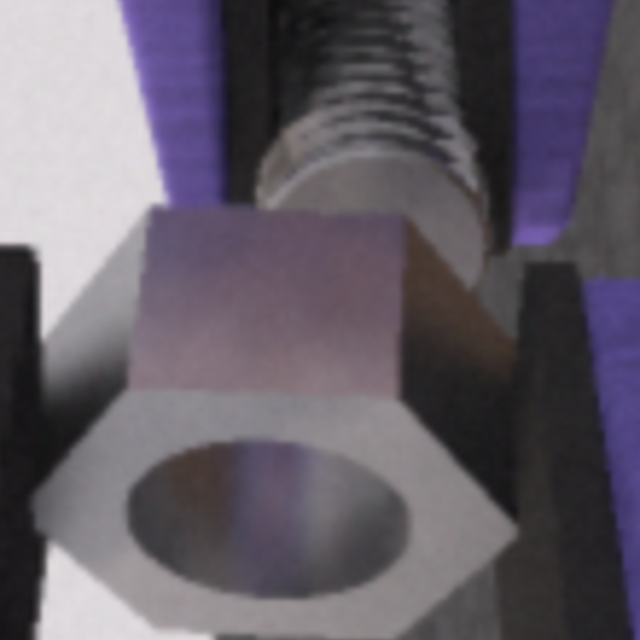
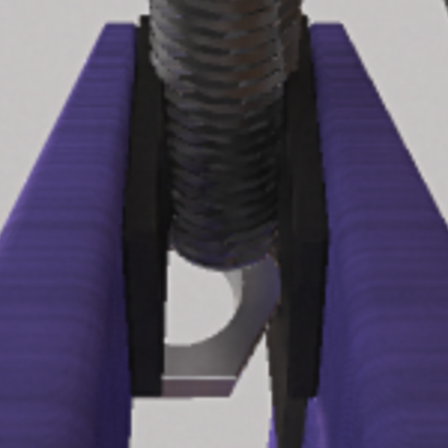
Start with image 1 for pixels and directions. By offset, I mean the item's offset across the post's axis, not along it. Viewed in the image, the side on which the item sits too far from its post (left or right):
Left
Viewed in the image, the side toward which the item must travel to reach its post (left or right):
Right
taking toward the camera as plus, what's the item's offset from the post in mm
+1.0 mm
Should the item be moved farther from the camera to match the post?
Yes
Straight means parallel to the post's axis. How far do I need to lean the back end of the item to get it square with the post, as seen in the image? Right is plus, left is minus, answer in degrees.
3.3°
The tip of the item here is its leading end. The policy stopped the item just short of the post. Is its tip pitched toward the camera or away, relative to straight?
Its tip is pitched toward the camera.
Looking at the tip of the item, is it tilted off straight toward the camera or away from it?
Toward
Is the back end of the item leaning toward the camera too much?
No
